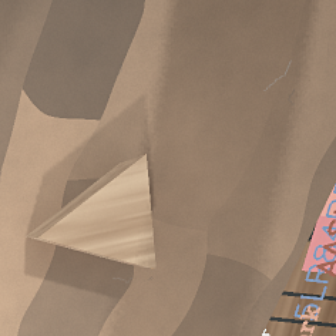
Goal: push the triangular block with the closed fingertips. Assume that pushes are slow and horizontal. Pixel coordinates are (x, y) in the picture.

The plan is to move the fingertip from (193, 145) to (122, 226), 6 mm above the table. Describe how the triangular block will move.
It slides, and turns clockwise by about 20° (seen from above).
